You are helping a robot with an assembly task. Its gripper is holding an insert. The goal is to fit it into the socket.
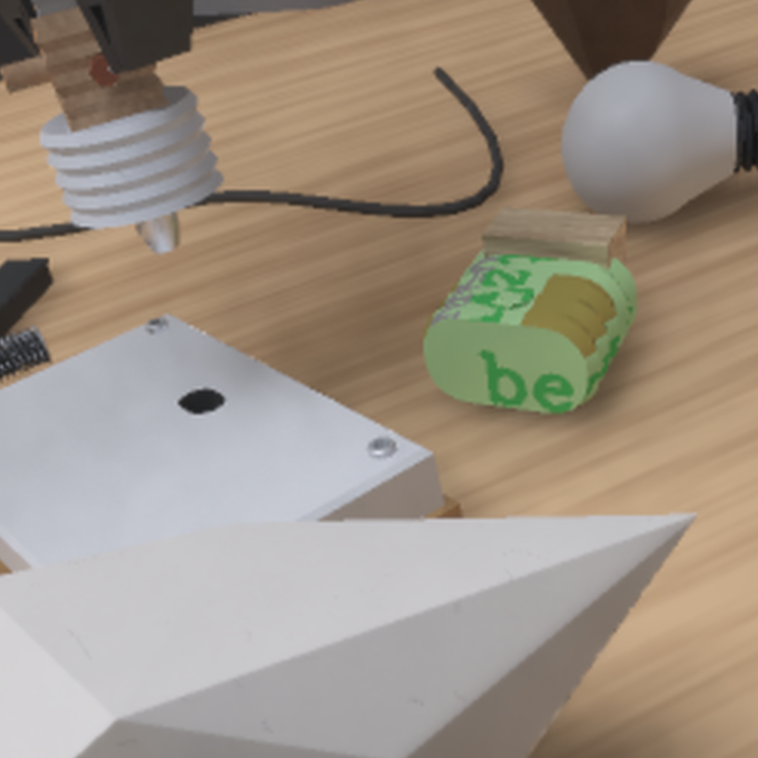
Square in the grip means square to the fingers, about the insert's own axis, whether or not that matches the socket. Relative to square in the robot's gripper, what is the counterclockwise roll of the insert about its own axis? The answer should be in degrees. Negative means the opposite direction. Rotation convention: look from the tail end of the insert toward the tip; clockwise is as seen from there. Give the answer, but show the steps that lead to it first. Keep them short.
Across its tip, its midline runs from [152, 250] to [178, 242]
Square in the fingers, that would run from [153, 251] to [176, 241]
So it's rolled about 19° clockwise
Final answer: -19
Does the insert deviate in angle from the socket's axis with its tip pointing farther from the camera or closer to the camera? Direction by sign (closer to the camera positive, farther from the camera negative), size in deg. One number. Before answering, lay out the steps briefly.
If it were straight, the insert would be seen about 71° from end-on
It's seen about 74° from end-on
Its tail end leans 74 - 71 = 3° farther from the camera, so its tip points closer to the camera
Final answer: 3
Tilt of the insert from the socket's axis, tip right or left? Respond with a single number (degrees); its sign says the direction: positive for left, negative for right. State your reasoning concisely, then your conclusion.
Tip at [165, 246]
30 mm back along its center line: [89, 36]
If it were straight, that would be at [94, 37]
The difference has a component of 4.7 px left
At about 7.36 px/mm, that's 4.7 / 7.36 = 0.6 mm
Its tail end leans asin(0.6 / 30) = 1° that way, so its tip points right
Final answer: -1
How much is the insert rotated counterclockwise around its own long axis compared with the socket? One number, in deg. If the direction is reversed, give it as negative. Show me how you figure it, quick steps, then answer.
Across its tip, its midline runs from [152, 250] to [178, 242]
Matched to the socket, that would run from [153, 251] to [176, 241]
So it's rolled about 19° clockwise
Final answer: -19
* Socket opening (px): [201, 401]
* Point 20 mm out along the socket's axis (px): [163, 291]
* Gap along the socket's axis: 27.7 mm
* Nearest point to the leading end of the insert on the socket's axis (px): [147, 244]
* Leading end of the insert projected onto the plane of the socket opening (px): [218, 404]
